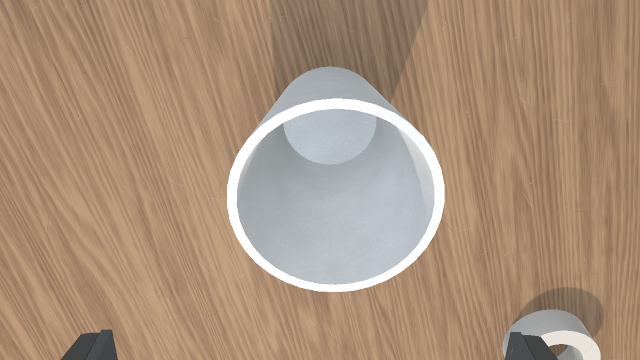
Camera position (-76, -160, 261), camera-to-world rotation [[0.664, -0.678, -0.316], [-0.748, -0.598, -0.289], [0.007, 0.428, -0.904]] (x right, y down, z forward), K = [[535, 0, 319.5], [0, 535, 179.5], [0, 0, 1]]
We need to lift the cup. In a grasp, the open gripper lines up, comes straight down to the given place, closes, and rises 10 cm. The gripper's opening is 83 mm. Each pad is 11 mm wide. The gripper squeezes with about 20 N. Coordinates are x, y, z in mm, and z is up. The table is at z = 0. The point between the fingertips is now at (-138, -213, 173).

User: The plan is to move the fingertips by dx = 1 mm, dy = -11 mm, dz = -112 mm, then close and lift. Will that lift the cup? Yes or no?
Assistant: Yes

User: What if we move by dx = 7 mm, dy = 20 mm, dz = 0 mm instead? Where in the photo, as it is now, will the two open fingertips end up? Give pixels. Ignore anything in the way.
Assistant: (50, 278) and (468, 281)
